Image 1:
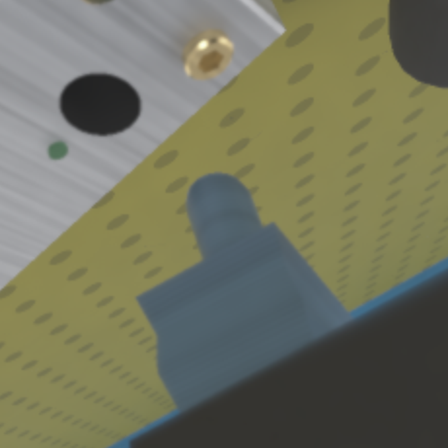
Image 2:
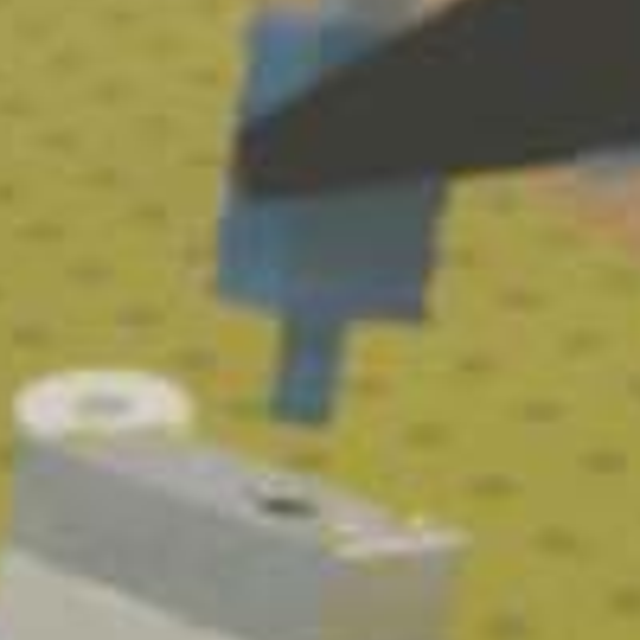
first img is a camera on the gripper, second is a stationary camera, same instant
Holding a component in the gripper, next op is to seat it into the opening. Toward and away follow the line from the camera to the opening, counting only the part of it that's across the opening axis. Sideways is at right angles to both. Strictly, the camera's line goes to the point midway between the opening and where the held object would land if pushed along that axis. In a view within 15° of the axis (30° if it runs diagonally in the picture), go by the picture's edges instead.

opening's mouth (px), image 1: [101, 105]
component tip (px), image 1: [216, 196]
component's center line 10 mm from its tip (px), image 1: [248, 288]
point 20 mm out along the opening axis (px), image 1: [165, 280]
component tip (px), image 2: [300, 422]
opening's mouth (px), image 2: [288, 508]
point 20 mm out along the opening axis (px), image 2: [323, 335]
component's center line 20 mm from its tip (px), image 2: [329, 240]
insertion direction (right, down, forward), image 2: [-0.20, 0.90, 0.38]
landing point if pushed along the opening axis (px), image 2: [280, 521]
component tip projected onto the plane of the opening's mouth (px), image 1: [178, 104]
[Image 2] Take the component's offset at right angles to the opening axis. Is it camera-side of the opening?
Yes.
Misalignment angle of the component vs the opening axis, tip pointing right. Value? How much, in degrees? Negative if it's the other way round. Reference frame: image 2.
2
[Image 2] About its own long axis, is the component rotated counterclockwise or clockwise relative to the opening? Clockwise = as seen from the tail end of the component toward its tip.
clockwise
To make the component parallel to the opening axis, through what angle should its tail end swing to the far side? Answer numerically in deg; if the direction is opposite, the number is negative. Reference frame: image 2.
-2
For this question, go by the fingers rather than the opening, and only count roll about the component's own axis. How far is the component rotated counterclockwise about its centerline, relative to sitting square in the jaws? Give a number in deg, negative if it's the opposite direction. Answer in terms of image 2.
-21
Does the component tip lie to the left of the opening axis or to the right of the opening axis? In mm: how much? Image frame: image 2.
left, 0.6 mm
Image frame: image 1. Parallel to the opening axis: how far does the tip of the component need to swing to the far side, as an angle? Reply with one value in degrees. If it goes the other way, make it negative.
1
